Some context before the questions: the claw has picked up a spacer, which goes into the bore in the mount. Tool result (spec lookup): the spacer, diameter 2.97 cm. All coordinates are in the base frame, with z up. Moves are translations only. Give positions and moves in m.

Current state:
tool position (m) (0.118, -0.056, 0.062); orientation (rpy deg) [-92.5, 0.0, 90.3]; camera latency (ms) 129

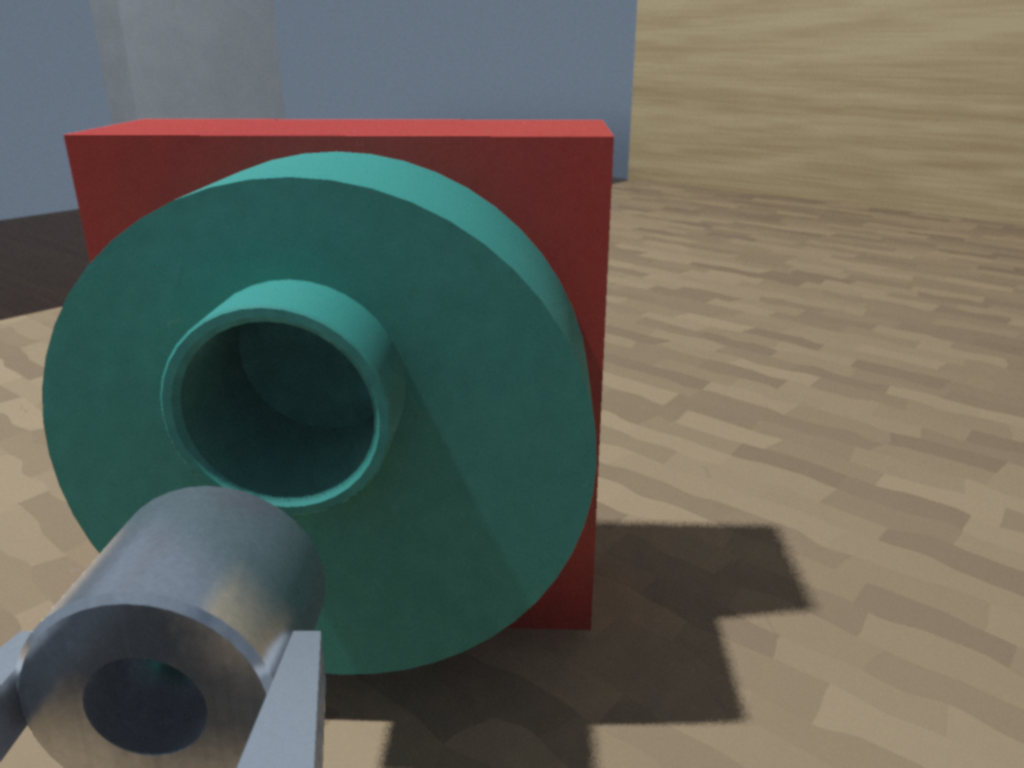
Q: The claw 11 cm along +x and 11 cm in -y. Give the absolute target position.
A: (0.228, -0.166, 0.062)
